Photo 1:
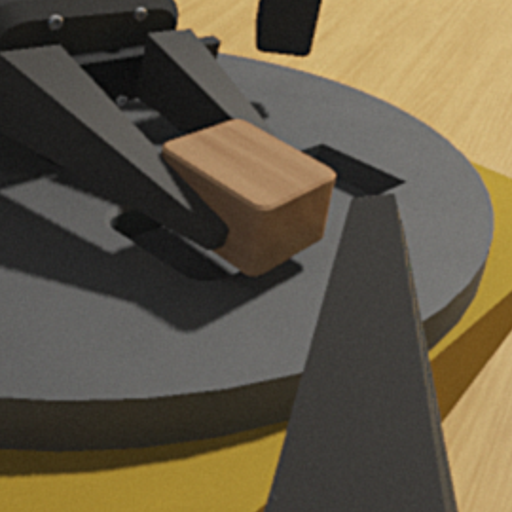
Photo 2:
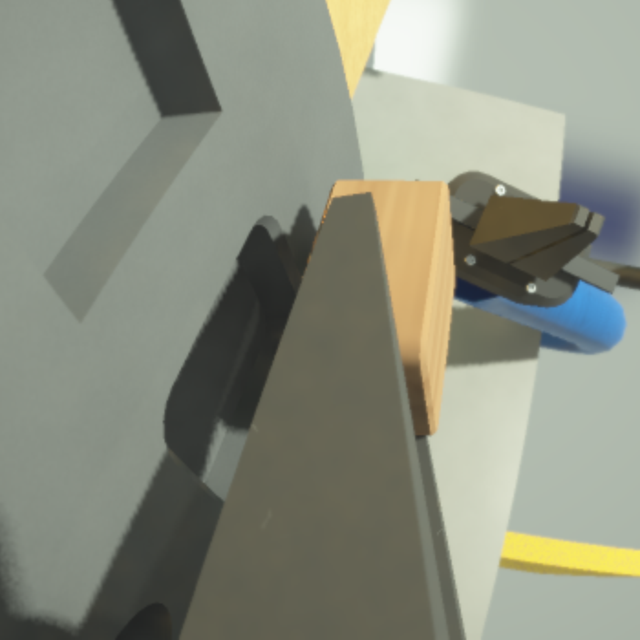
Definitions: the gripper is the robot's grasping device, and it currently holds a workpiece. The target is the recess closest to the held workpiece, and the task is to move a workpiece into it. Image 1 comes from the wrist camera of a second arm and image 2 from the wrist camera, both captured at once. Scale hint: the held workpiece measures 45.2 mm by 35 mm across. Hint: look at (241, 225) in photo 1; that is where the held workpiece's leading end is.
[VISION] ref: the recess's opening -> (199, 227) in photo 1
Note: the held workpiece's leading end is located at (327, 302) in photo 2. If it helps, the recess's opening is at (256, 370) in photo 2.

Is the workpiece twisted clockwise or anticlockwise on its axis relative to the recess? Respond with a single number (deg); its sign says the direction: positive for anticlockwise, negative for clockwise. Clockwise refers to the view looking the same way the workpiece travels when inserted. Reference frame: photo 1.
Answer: 1
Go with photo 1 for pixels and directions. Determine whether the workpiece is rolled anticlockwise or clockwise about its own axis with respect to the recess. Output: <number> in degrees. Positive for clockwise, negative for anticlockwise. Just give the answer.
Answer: -1
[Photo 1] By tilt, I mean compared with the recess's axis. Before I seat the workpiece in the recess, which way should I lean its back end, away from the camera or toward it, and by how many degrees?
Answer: Away from the camera, by 5 degrees.
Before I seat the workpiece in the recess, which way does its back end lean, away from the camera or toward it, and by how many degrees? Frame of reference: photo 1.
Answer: Toward the camera, by 5 degrees.
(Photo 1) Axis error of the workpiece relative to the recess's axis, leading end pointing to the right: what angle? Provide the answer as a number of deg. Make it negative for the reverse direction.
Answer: -1
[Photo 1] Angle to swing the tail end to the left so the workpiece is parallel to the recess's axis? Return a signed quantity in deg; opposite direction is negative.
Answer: 1
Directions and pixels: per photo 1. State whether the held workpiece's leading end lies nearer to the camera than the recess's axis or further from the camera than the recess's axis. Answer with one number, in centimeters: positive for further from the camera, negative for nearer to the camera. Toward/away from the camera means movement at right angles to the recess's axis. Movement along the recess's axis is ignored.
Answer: -1.35
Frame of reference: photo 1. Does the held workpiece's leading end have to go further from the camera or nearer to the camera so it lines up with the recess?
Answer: further
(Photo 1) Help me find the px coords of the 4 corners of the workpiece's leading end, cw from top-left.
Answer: (155, 212), (232, 180), (324, 237), (252, 279)
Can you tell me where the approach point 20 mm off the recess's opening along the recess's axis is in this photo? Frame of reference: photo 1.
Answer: (203, 174)
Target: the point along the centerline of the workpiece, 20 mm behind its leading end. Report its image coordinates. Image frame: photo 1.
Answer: (248, 172)
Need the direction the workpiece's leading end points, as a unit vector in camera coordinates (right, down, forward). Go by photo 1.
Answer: [-0.19, 0.88, 0.44]
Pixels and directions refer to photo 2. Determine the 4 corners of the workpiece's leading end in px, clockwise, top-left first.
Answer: (334, 178), (358, 275), (321, 426), (282, 342)
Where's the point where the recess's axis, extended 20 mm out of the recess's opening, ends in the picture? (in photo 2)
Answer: (348, 383)
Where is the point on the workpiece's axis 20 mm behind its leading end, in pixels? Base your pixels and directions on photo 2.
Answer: (420, 307)
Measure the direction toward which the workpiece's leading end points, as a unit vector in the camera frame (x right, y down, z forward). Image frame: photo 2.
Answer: [-0.98, -0.01, 0.22]
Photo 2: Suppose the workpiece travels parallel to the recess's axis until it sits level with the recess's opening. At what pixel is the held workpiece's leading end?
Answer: (286, 299)
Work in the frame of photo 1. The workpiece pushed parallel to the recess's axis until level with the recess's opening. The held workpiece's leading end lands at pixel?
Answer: (238, 251)
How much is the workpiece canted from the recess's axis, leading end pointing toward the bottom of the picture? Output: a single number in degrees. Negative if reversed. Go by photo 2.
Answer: 2
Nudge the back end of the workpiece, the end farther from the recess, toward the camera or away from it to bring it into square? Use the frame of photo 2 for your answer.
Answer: Toward the camera
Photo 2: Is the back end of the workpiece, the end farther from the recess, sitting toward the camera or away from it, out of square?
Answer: Away from it
